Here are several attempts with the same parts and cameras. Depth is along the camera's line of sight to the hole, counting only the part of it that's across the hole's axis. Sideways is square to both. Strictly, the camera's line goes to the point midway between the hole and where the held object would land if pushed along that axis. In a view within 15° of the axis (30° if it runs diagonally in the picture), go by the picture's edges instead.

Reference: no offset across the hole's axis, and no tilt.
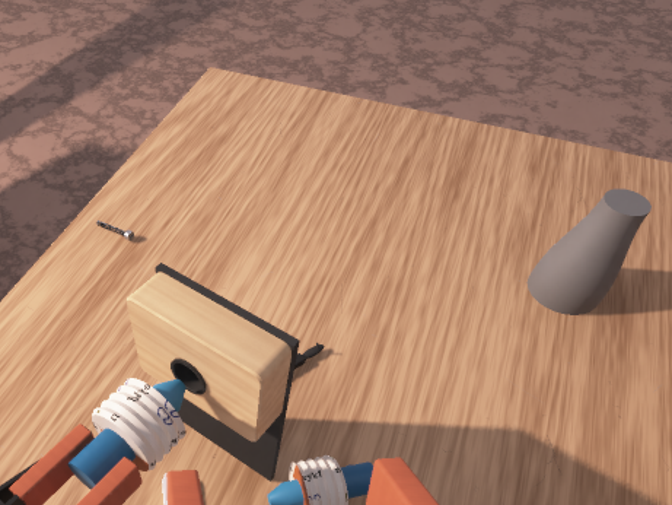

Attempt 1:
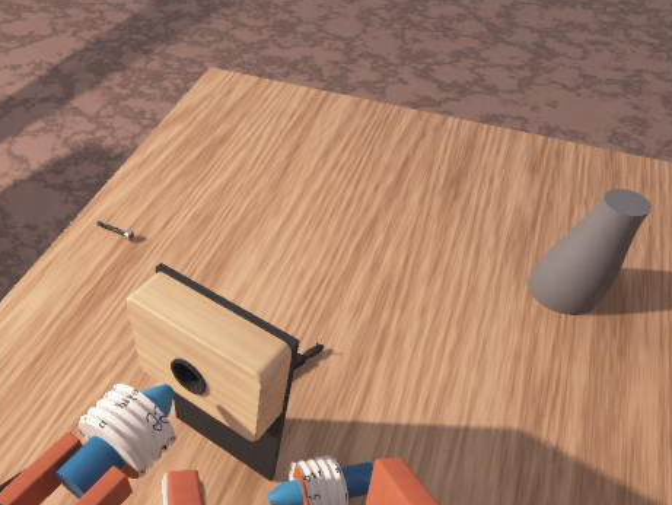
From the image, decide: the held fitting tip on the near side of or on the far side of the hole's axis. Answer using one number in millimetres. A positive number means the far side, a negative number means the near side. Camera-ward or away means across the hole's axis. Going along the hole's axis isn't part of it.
-2.4
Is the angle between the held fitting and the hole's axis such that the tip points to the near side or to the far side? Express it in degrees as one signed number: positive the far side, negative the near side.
1

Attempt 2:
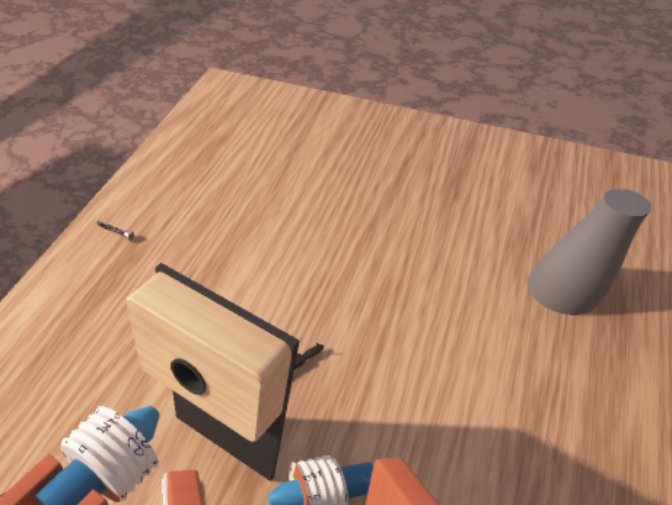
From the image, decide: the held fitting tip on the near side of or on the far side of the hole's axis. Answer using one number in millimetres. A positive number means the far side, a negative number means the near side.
-0.1
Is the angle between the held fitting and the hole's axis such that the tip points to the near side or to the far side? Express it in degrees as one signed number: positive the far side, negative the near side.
0

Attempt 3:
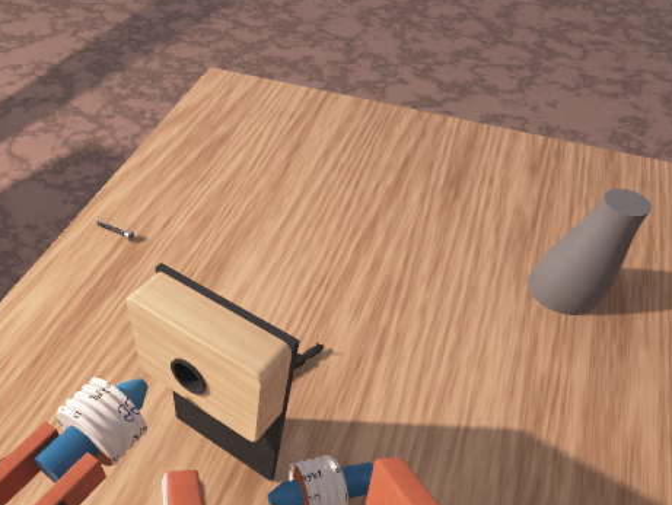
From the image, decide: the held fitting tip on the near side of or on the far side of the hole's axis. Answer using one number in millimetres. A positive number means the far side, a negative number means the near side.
19.5
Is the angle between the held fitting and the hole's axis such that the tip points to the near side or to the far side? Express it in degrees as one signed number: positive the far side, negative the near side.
1

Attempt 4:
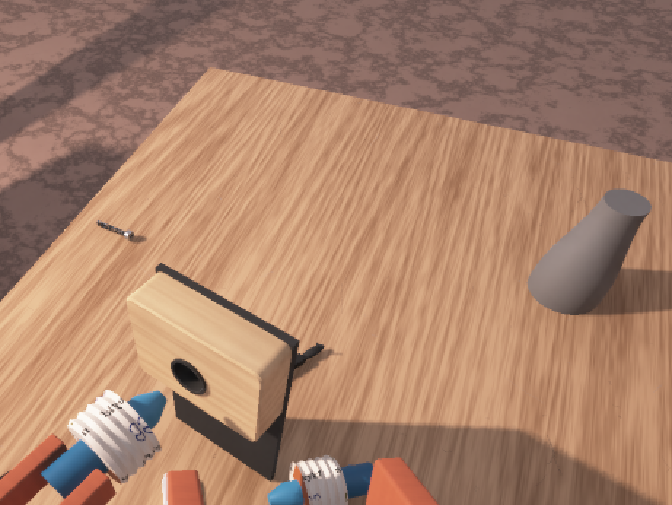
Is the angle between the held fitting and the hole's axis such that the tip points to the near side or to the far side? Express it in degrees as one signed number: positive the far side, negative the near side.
-7

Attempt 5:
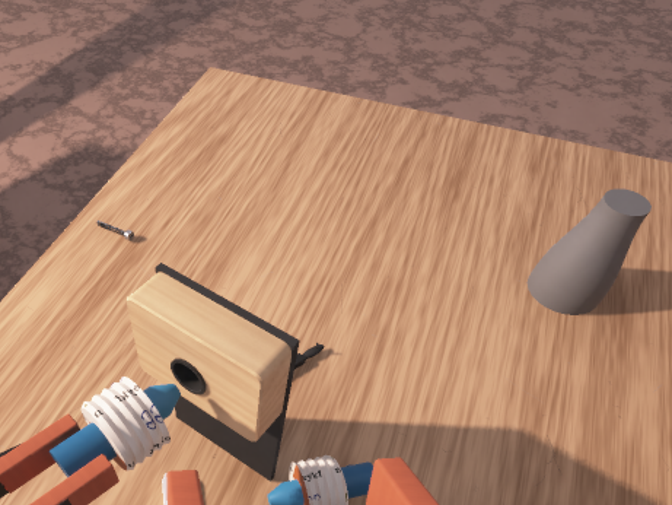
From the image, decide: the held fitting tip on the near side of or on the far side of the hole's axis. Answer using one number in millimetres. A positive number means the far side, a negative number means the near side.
-0.1
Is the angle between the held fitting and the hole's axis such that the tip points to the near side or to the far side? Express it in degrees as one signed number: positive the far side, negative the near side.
-6

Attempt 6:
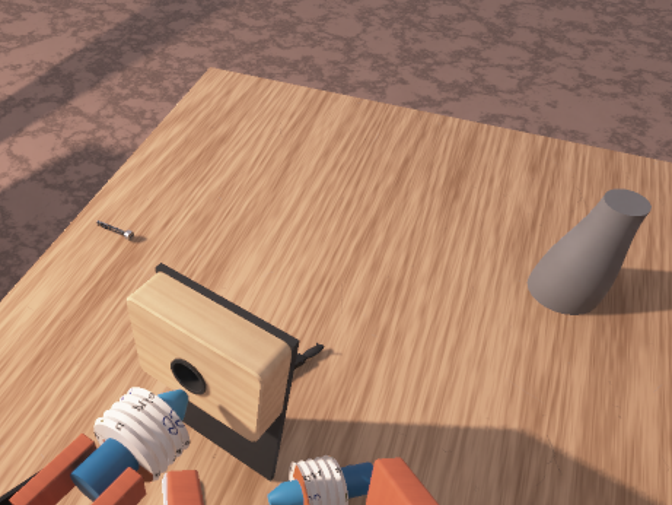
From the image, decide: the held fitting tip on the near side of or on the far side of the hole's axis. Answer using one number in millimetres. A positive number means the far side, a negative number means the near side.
-2.8
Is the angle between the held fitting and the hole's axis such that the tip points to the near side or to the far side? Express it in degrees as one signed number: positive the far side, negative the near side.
3

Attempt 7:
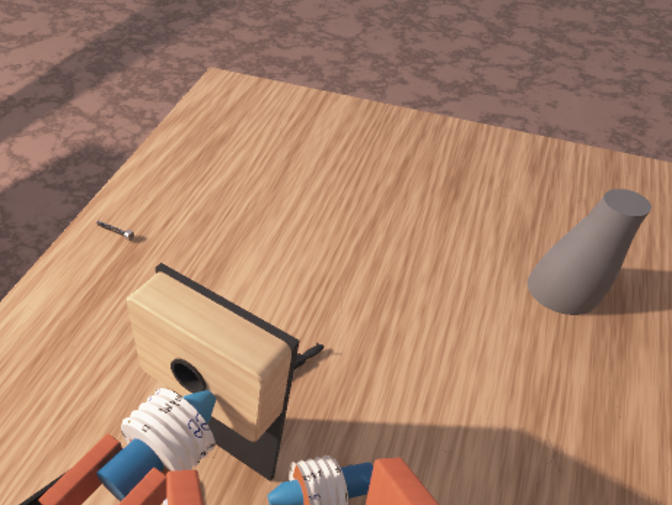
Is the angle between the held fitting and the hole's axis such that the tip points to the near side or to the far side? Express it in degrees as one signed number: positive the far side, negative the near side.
-1
